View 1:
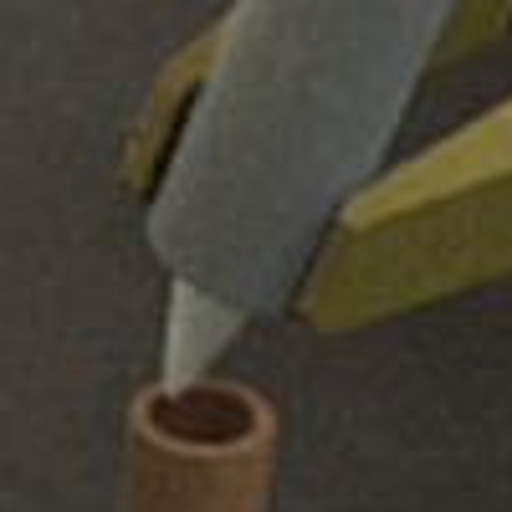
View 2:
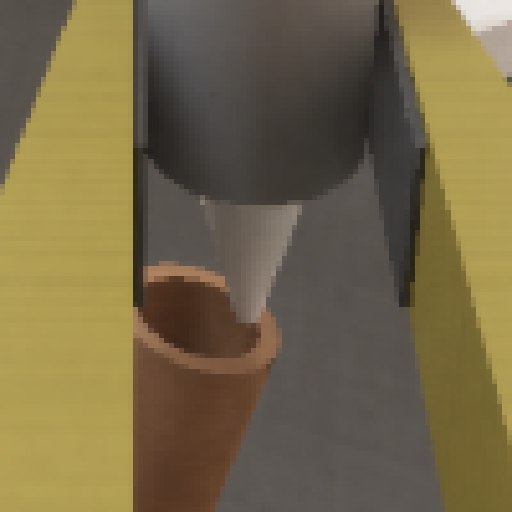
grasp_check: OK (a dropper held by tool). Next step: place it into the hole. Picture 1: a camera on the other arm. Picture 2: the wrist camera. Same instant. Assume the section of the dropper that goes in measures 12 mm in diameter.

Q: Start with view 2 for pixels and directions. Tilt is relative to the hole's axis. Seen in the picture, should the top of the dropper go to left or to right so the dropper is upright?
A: right

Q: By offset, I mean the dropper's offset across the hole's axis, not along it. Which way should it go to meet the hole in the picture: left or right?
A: Left

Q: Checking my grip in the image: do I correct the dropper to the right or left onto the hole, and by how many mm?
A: Left, 4.3 mm

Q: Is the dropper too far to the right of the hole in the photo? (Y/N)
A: Y

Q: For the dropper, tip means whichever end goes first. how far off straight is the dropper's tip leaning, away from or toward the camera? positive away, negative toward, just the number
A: +8°
